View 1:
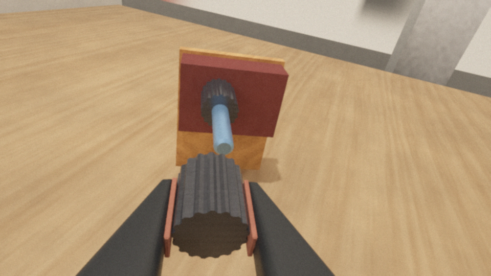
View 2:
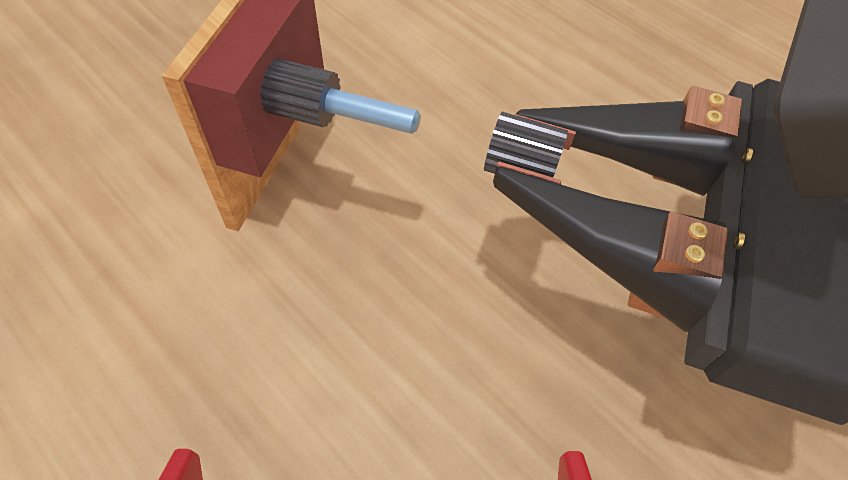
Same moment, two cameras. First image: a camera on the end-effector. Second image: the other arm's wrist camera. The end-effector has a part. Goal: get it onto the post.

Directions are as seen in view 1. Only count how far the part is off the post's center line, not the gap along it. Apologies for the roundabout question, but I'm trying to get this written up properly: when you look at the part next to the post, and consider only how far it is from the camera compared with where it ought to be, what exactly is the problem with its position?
It's too close to the camera
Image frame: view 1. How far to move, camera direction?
10 mm away from the camera.
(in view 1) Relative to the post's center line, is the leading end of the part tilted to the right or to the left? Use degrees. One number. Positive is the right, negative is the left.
1
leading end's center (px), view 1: (210, 176)
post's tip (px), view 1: (223, 148)
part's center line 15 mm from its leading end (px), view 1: (210, 213)
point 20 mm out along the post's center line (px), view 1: (227, 179)
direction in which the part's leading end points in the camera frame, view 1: [-0.10, -0.59, 0.80]
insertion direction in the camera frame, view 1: [-0.12, -0.55, 0.83]
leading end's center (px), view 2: (492, 141)
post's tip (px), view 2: (418, 122)
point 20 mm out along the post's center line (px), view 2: (472, 136)
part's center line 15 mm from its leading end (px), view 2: (536, 154)
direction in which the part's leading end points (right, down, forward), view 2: [-0.94, -0.30, 0.13]
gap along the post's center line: 29 mm
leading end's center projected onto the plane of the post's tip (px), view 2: (411, 120)
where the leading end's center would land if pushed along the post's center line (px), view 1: (208, 130)
